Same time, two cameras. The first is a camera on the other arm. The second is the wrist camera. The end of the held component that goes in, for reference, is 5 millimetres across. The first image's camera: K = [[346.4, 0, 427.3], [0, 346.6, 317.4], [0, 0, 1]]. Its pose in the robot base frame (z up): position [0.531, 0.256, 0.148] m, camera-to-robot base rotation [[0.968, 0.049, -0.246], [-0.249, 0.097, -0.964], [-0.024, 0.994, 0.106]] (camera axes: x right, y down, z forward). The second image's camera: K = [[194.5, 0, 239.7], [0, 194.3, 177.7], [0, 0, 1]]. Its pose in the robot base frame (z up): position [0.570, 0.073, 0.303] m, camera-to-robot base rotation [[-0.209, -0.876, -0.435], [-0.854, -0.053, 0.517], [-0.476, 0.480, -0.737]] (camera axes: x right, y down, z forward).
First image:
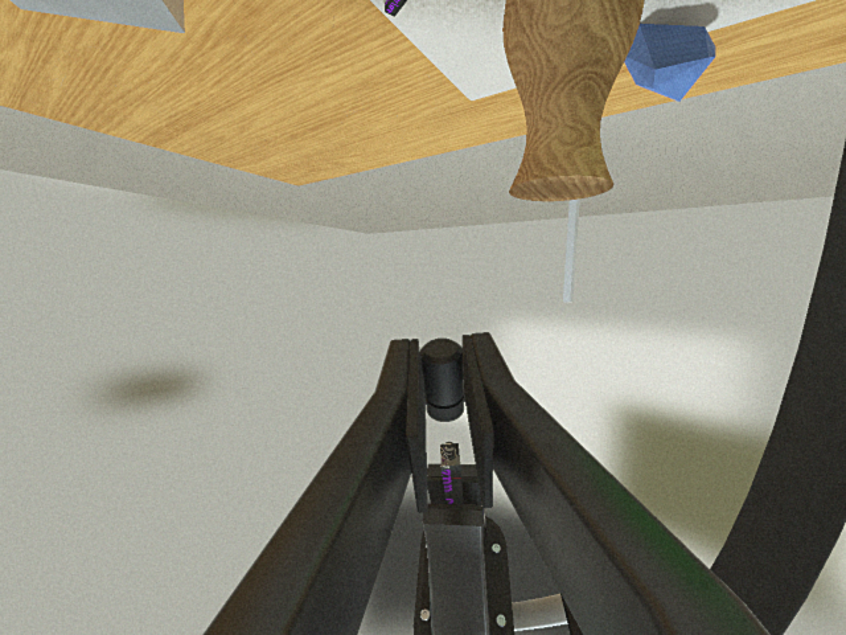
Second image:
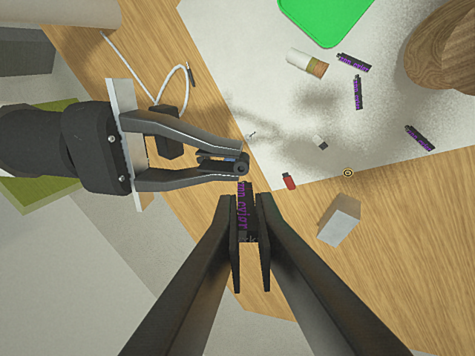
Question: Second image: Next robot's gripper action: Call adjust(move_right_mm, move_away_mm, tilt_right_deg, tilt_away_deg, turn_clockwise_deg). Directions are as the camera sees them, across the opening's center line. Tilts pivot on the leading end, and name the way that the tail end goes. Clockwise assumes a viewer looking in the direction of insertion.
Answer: adjust(-3.4, 0.4, -5, 1, 0)
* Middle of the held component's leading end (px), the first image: (449, 446)
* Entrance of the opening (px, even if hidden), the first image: (445, 408)
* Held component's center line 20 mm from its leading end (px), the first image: (452, 476)
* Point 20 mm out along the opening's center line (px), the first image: (448, 450)
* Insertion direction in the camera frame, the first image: [-0.08, -0.86, -0.50]
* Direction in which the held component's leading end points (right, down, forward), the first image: [-0.10, -0.81, -0.58]
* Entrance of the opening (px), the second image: (241, 169)
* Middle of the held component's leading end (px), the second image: (244, 183)
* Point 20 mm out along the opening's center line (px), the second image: (239, 181)
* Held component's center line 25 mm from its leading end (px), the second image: (245, 204)
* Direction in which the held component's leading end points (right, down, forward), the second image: [-0.02, -0.45, 0.89]
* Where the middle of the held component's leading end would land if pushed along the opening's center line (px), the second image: (245, 169)
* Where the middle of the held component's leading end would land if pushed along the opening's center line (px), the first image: (445, 400)
